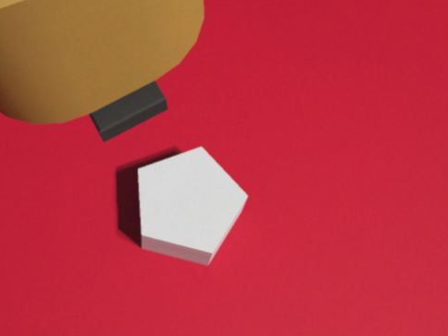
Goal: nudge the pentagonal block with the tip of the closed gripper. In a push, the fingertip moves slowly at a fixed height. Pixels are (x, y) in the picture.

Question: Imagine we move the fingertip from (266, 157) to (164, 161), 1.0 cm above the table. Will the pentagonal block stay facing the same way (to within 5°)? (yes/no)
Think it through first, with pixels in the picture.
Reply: In the picture, it goes mostly left.
The center of mass is at (186, 206).
The push's line passes above the center of mass.
Pushing left, above the center of mass, turns it counterclockwise.
Answer: no
